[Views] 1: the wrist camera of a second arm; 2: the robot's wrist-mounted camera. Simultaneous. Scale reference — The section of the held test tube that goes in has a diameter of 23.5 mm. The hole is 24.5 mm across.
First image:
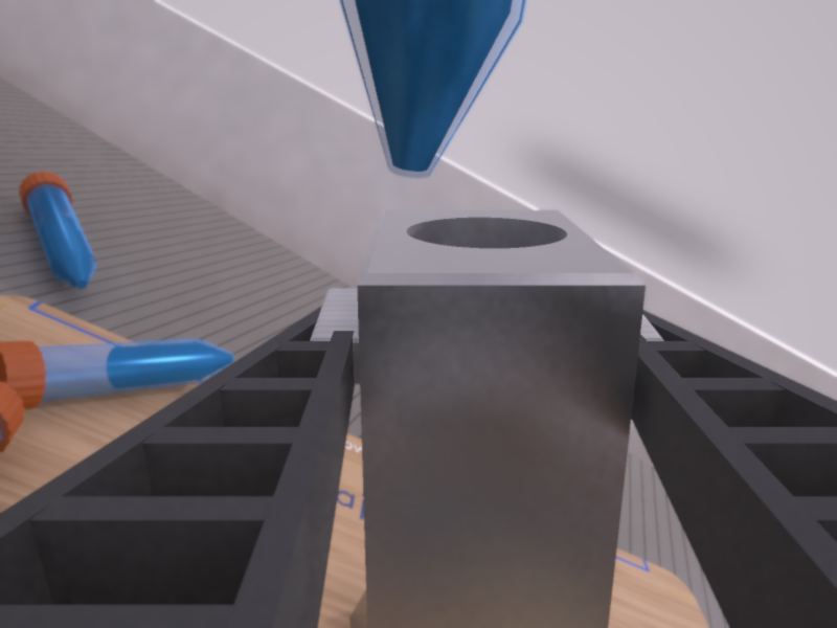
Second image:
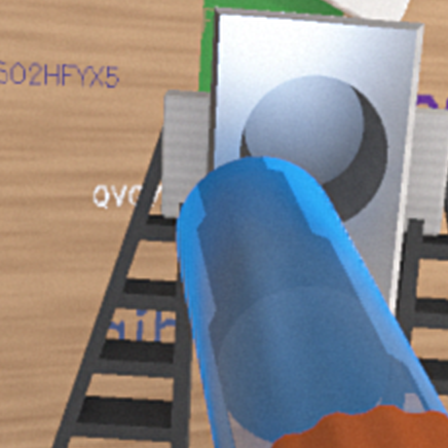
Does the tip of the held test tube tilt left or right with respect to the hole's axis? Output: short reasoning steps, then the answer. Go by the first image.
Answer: Tip at (409,171)
20 mm back along its center line: (429,17)
If it were straight, that would be at (409,16)
The difference has a component of 21.4 px right
At about 7.73 px/mm, that's 21.4 / 7.73 = 2.8 mm
Its back end leans asin(2.8 / 20) = 8° that way, so its tip points left
=> left
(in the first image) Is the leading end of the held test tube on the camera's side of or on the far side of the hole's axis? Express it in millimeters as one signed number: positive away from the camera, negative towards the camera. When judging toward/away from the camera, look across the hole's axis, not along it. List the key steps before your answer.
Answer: Tip at (409,171), hole at (486,231)
Gap along the axis ≈ 9.6 mm
Pushed straight in, it lands at (409,239)
Its miss has a component of 8.7 px towards the camera
Scale that way ≈ 1.33 px/mm
Offset = 8.7 / 1.33 = 6.5 mm
=> -6.5
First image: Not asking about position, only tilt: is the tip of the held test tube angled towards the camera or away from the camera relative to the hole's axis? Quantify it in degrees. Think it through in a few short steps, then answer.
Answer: If it were straight, the held test tube would be seen about 84° from end-on
It's seen about 75° from end-on
Its back end leans 84 - 75 = 9° towards the camera, so its tip points away from the camera
=> away, 9°
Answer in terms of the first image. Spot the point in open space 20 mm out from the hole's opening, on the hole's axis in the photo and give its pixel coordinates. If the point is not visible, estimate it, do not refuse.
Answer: (490,93)
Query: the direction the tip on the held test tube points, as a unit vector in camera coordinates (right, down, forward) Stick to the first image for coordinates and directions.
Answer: [-0.13, 0.88, 0.45]
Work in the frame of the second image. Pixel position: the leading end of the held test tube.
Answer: (240,194)
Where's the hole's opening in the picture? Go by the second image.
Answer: (314,153)
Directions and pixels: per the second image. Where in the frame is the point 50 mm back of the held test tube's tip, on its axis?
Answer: (284,313)
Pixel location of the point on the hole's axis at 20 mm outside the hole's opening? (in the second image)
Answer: (319,168)
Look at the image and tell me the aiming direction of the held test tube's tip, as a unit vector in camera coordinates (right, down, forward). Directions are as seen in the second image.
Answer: [-0.14, -0.52, 0.84]
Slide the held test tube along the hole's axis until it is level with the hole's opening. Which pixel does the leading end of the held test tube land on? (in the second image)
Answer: (241,186)
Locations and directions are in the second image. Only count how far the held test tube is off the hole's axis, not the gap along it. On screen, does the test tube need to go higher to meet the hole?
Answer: Yes
